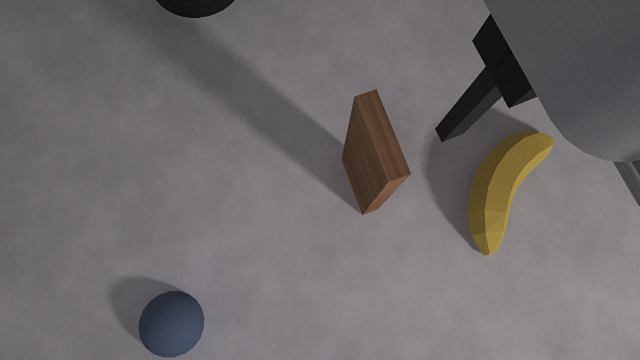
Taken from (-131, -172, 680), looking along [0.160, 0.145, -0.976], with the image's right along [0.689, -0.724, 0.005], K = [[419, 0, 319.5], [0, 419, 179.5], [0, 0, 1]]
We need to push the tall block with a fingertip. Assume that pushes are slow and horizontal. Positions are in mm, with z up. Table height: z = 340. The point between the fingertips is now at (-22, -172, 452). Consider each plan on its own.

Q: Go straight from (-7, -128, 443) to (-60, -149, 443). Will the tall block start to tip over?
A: Yes.

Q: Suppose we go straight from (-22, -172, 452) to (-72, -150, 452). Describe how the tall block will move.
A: It starts to tip over.

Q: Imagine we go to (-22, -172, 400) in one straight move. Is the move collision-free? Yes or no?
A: Yes

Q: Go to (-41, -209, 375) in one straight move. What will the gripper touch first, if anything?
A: Nothing

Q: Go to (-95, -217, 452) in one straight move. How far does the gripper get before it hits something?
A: All the way
